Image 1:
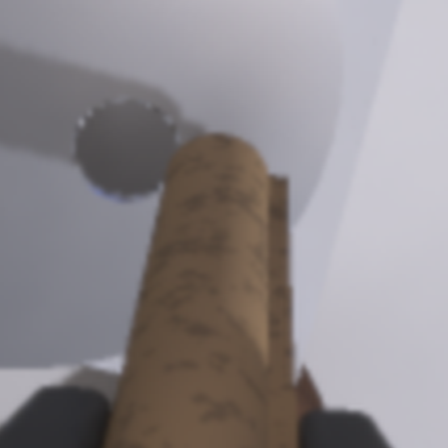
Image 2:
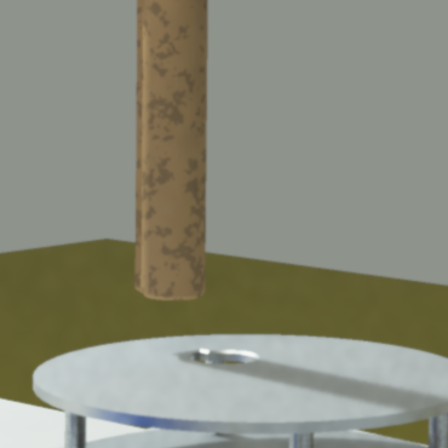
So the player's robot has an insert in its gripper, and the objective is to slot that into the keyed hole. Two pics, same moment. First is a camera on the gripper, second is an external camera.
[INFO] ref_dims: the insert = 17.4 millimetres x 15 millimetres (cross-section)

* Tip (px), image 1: (217, 180)
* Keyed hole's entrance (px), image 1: (126, 150)
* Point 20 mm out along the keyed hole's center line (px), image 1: (112, 193)
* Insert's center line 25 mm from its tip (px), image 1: (210, 243)
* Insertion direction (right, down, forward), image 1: [-0.01, -0.19, 0.98]
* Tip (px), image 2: (173, 295)
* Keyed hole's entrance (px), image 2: (223, 357)
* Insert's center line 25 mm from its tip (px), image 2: (174, 190)
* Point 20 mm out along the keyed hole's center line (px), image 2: (224, 271)
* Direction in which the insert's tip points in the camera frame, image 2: [-0.01, 1.00, 0.09]
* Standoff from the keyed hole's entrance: 13.0 mm
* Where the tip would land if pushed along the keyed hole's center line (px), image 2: (172, 350)
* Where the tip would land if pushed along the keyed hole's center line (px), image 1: (220, 153)

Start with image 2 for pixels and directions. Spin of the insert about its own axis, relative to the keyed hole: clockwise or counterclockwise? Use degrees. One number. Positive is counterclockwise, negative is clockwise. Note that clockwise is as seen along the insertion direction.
8.7

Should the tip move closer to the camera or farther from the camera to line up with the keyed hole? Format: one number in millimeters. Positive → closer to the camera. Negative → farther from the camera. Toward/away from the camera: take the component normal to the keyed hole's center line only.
8.0

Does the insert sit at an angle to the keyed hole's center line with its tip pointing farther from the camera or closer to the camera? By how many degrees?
0.0°
